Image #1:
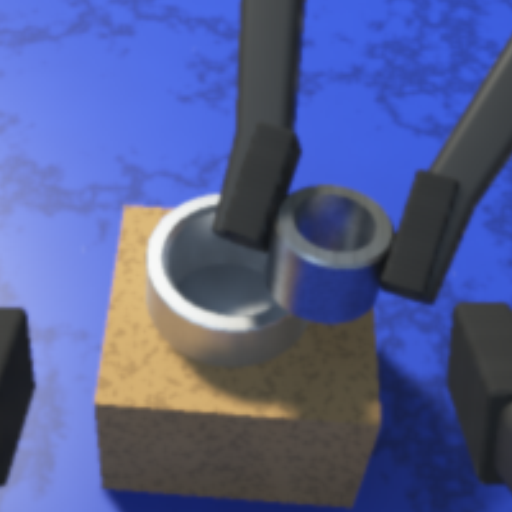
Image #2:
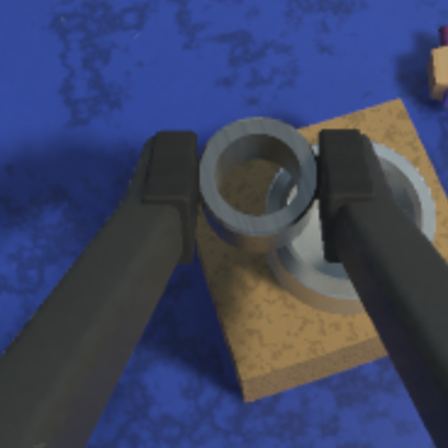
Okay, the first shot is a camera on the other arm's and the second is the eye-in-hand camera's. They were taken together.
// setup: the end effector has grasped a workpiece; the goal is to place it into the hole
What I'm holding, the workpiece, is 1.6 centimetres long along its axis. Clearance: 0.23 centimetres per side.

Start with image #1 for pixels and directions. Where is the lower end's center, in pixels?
(321, 279)

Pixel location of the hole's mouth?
(233, 257)

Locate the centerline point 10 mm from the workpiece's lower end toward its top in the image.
(329, 244)

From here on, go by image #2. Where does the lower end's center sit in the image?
(258, 196)

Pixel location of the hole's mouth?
(351, 214)

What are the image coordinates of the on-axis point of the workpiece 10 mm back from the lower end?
(258, 183)

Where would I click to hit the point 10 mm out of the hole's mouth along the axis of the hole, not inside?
(356, 197)

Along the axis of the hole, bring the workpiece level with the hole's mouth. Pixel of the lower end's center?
(258, 206)

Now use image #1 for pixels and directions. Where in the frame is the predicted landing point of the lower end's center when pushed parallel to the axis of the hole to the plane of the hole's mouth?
(318, 295)

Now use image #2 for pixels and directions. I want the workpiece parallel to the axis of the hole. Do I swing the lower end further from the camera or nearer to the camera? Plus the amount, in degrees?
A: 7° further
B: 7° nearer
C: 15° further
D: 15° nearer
B

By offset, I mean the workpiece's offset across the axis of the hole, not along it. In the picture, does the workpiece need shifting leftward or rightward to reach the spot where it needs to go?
It needs shifting rightward.

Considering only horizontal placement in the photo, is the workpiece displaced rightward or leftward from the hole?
It's displaced leftward.

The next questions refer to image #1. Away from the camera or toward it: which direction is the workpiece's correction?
Away from the camera.

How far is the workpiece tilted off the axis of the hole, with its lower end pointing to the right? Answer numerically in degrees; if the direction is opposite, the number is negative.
-1

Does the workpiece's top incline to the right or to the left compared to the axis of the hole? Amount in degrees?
1° right
